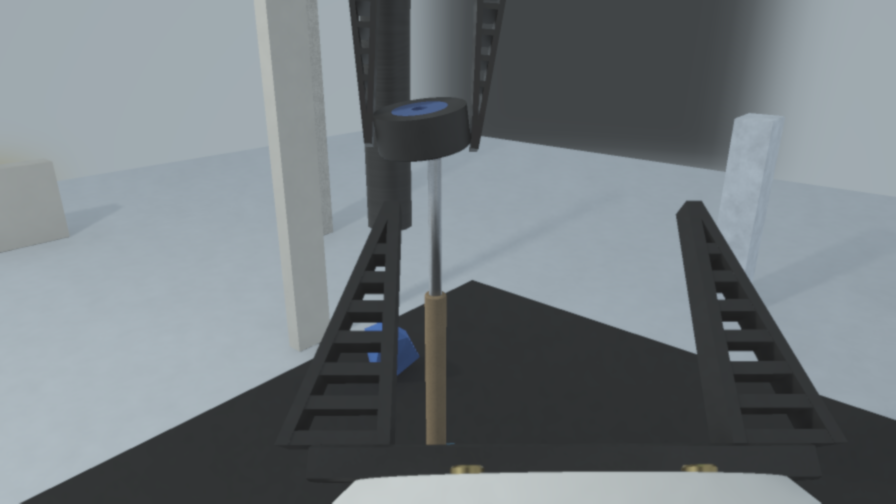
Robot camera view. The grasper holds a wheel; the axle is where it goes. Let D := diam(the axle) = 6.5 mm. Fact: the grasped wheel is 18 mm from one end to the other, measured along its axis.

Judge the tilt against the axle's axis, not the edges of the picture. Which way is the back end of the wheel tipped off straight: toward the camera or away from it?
The back end is tipped toward the camera.

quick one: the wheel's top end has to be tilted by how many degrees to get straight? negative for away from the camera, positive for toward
-5°

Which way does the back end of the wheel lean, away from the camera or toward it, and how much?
Toward the camera, 5 degrees.

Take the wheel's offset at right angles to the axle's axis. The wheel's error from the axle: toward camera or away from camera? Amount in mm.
Toward camera, 4 mm.

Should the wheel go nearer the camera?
No

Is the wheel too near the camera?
Yes

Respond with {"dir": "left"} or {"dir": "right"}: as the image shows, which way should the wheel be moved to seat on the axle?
{"dir": "right"}

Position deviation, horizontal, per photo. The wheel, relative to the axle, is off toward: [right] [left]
Left

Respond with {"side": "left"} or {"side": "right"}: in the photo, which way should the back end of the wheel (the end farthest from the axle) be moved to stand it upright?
{"side": "right"}
